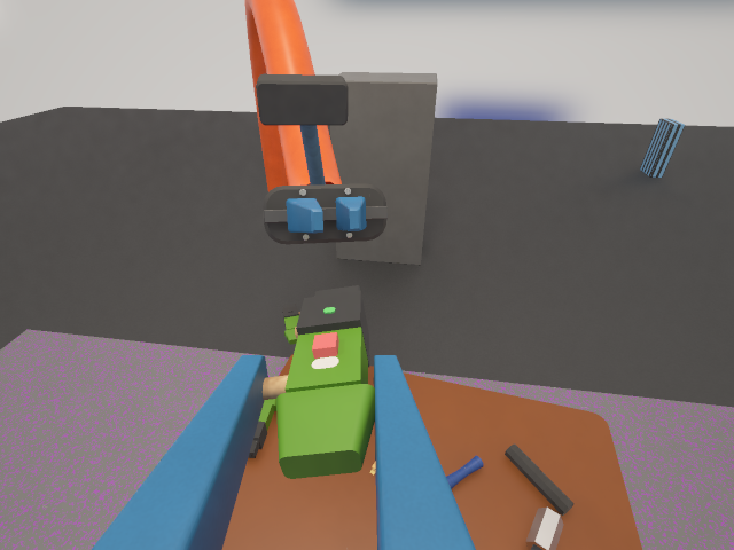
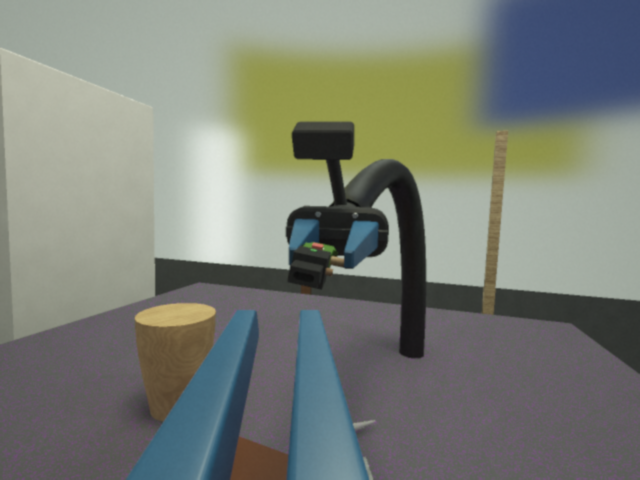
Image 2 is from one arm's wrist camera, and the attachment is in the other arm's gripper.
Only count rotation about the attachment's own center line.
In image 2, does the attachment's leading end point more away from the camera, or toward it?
Toward

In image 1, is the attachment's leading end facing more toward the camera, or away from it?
Away

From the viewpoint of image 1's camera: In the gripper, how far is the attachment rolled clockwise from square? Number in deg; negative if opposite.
-9.0

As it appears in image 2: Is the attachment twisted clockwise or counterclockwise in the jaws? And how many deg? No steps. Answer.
9.0 deg clockwise
